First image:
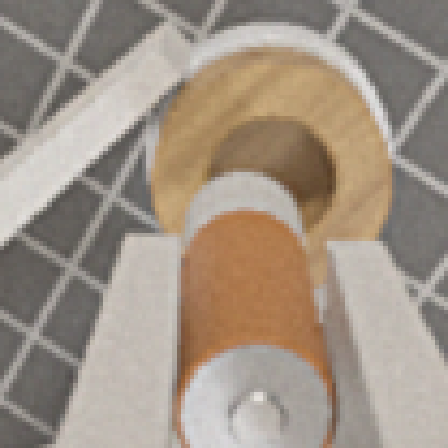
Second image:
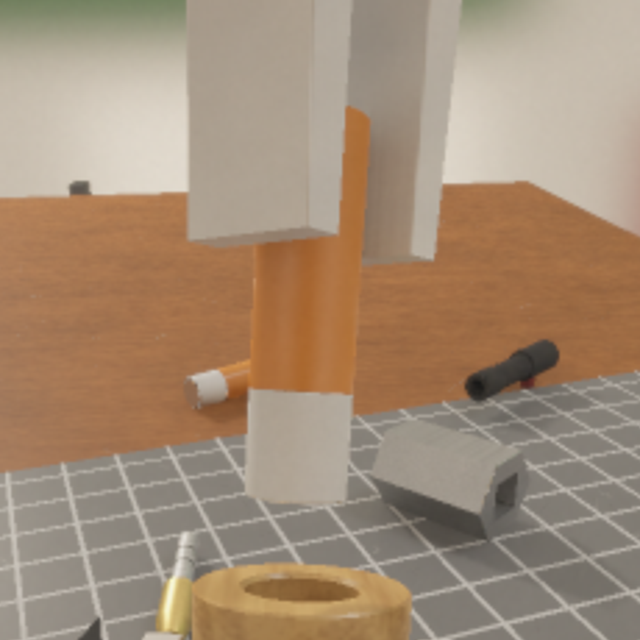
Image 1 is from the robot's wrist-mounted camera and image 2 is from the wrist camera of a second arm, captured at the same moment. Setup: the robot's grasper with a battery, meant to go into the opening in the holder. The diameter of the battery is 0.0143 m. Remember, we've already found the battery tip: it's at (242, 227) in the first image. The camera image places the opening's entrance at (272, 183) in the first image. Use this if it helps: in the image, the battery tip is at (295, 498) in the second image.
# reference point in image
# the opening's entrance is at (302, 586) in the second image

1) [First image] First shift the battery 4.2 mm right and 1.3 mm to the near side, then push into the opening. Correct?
Yes. It's already straight, so go ahead.
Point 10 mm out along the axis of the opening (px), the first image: (274, 205)
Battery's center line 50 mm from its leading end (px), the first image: (256, 415)
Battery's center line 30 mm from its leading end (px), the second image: (307, 276)
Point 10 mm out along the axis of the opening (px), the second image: (305, 519)
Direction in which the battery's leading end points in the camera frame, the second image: [-0.06, 0.98, 0.17]
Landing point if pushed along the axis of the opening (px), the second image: (291, 592)
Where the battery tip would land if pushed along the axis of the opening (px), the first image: (241, 194)
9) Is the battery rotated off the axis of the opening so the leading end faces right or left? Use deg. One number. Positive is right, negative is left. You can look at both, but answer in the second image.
-1
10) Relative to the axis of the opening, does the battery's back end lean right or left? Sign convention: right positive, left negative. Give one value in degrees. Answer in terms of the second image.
+1
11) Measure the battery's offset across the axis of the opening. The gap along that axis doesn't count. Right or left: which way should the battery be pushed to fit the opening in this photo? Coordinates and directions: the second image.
It should be pushed to the right.
